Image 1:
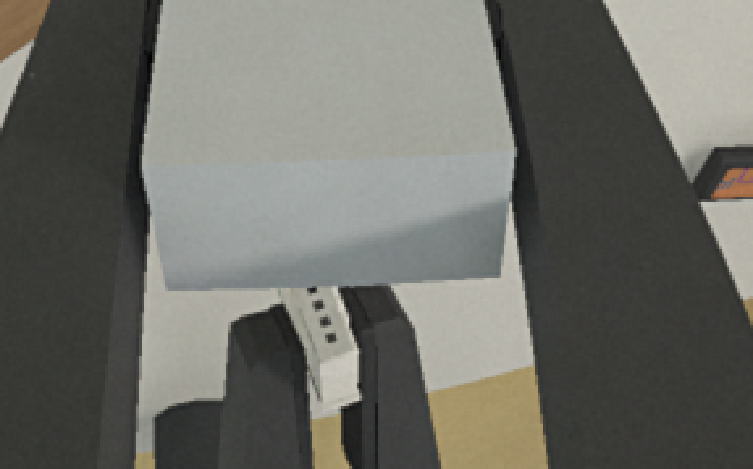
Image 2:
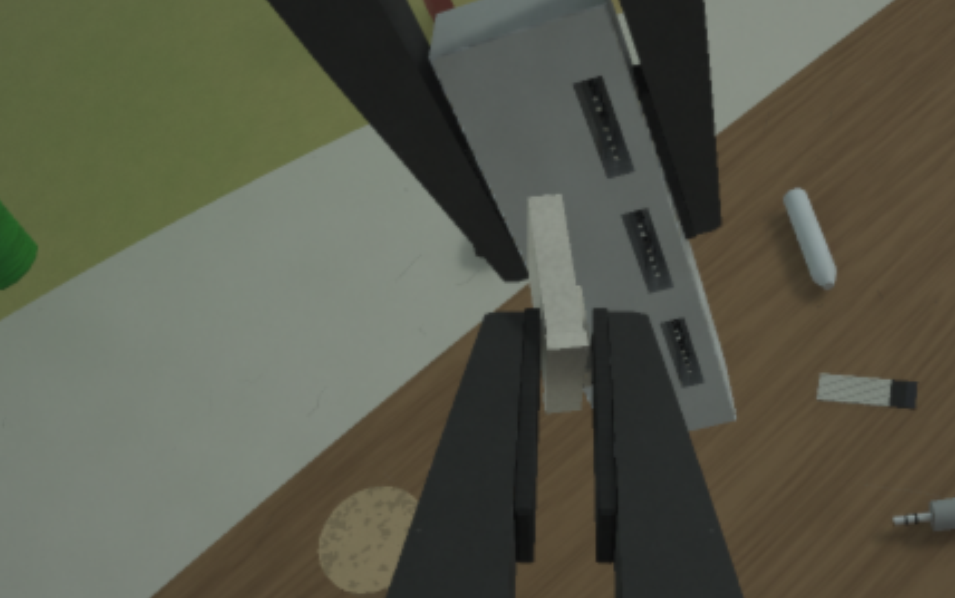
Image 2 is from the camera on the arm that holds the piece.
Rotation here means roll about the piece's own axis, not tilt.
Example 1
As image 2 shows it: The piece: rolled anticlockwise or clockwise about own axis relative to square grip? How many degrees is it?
2° clockwise
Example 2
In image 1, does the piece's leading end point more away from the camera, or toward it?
toward
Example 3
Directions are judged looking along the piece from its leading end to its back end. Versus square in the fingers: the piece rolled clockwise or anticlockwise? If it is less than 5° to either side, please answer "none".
none
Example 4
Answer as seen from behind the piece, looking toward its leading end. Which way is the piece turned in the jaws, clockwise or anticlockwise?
clockwise
